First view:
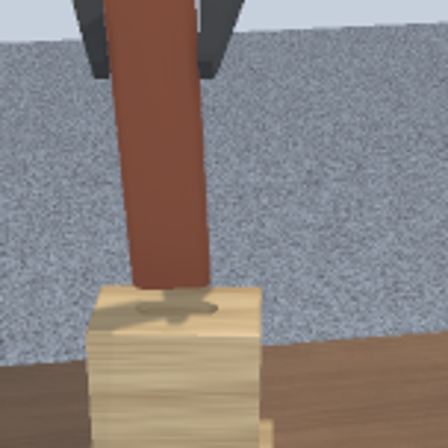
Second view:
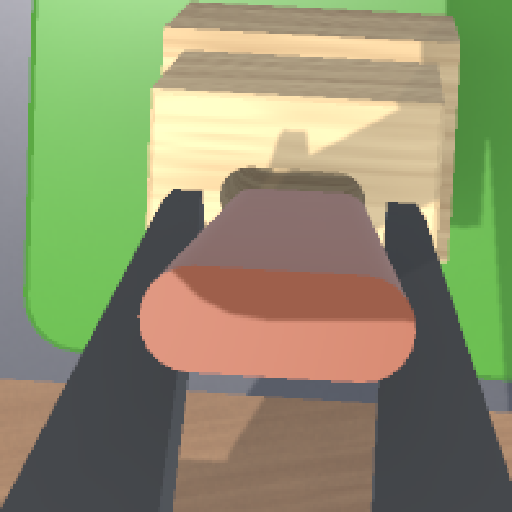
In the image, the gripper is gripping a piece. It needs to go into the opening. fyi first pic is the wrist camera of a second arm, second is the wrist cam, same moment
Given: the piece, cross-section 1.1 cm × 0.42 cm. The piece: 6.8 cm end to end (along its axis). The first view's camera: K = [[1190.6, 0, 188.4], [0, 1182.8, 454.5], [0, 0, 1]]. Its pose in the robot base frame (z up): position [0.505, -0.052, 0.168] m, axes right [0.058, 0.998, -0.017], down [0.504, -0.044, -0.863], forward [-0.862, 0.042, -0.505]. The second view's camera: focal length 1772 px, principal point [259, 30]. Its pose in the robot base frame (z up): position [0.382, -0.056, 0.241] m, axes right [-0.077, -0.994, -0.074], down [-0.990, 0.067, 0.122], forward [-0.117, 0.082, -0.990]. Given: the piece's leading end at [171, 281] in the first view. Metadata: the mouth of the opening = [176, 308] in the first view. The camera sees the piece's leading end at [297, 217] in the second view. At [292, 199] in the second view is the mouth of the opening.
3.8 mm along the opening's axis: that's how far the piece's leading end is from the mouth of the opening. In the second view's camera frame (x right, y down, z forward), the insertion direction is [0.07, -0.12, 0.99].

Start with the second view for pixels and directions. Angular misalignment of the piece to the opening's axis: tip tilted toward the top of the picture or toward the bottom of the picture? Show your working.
Tip at [297, 217]
50 mm back along its center line: [285, 280]
If it were straight, that would be at [245, 446]
The difference has a component of 162.4 px toward the top of the picture
At about 19.58 px/mm, that's 162.4 / 19.58 = 8.3 mm
Its back end leans asin(8.3 / 50) = 10° that way, so its tip points toward the bottom of the picture
Answer: down
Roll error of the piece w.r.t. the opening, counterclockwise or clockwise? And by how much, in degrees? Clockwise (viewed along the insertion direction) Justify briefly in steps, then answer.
Across its tip, its midline runs from [228, 214] to [367, 221]
Matched to the opening, that would run from [228, 214] to [367, 221]
So it's rolled about 0°
Answer: 0 degrees
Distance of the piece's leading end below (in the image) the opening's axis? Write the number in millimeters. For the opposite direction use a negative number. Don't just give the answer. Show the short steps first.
Tip at [297, 217], opening at [292, 199]
Gap along the axis ≈ 3.8 mm
Pushed straight in, it lands at [300, 207]
Its miss has a component of 7.3 px toward the bottom of the picture
Scale that way ≈ 12.31 px/mm
Offset = 7.3 / 12.31 = 0.6 mm
Answer: 0.6
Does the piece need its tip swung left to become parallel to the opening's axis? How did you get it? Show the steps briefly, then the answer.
Tip at [297, 217]
50 mm back along its center line: [285, 280]
If it were straight, that would be at [245, 446]
The difference has a component of 39.3 px right
At about 20.15 px/mm, that's 39.3 / 20.15 = 2.0 mm
Its back end leans asin(2.0 / 50) = 2° that way, so its tip points left
Answer: no
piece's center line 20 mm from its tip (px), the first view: [160, 145]
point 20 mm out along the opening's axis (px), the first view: [173, 166]
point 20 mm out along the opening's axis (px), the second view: [275, 262]
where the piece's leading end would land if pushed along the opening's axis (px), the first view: [172, 306]
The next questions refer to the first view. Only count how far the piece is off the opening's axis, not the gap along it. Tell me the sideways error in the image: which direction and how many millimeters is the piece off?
Left, 0.6 mm
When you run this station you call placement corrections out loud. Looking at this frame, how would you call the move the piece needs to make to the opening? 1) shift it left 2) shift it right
2
